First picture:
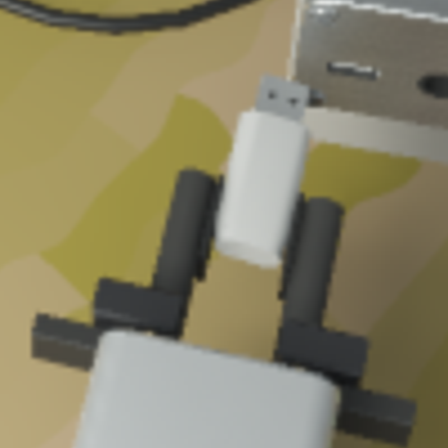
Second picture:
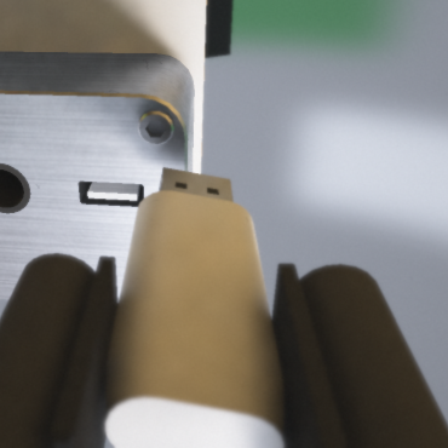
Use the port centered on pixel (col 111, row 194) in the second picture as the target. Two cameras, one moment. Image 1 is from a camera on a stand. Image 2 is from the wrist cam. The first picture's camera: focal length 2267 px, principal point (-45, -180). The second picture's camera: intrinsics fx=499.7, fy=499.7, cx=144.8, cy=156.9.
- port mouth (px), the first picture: (352, 71)
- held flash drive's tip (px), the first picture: (284, 83)
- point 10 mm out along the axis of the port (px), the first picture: (347, 105)
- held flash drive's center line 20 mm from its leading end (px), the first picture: (269, 152)
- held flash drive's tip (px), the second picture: (194, 183)
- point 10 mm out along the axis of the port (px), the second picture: (100, 223)
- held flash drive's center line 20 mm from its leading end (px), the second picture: (194, 252)
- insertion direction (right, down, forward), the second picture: [0.13, -0.44, 0.89]
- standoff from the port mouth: 4 mm
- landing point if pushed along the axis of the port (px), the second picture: (195, 173)
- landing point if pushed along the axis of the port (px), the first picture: (286, 71)
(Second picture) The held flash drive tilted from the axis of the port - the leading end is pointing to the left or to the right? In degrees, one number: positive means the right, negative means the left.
-2
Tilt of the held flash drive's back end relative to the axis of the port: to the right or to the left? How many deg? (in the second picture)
2 degrees right
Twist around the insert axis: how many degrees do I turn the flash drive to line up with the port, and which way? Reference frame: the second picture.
10°, counterclockwise
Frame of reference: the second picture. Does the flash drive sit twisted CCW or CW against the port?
It sits twisted 10° CW.
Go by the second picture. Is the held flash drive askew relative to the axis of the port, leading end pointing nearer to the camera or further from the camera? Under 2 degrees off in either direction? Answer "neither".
neither
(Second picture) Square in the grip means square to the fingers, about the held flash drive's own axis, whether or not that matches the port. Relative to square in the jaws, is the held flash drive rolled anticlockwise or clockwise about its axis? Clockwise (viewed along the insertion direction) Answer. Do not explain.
clockwise
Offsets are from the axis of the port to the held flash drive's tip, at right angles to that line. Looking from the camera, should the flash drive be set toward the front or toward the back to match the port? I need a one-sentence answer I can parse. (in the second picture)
It should be set toward the back.
